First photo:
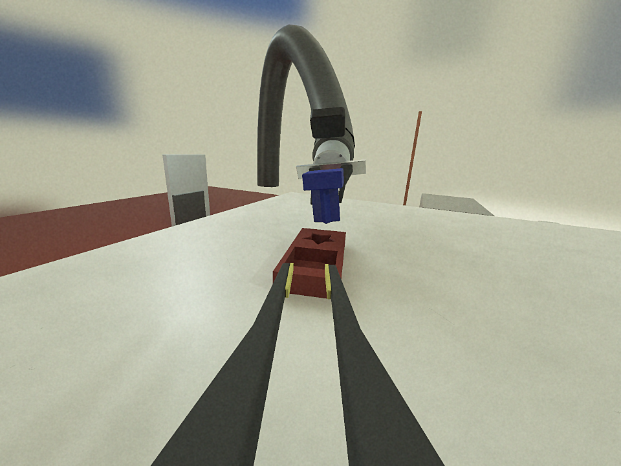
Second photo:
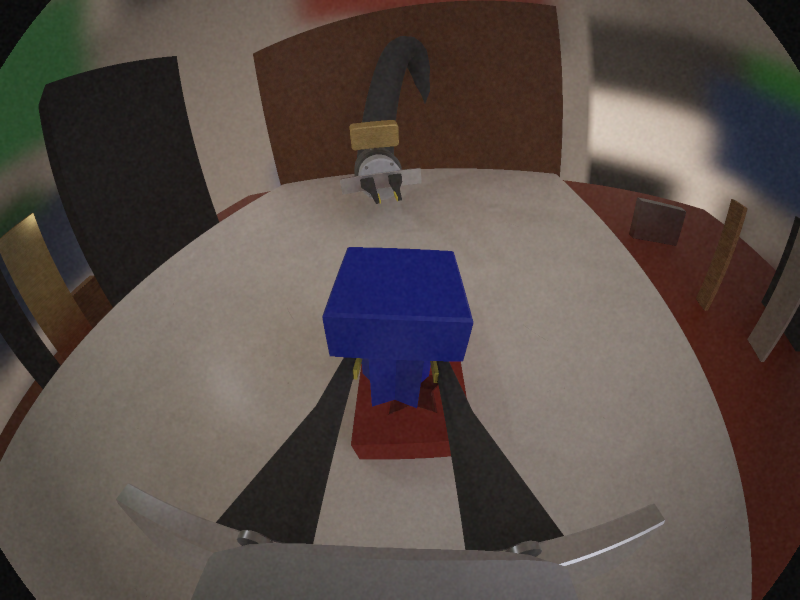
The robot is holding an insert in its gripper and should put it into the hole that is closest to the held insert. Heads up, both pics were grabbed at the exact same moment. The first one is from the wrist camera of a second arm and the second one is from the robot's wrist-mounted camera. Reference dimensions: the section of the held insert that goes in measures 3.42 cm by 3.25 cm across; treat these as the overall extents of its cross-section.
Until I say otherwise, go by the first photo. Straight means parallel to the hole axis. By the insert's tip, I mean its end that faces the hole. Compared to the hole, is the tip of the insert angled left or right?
Right.
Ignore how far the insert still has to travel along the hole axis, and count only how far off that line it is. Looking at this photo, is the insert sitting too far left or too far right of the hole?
It's sitting too far right.
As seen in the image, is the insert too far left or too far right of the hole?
Too far right
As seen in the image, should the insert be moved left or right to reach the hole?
Left
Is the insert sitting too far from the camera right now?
Yes
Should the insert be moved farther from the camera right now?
No
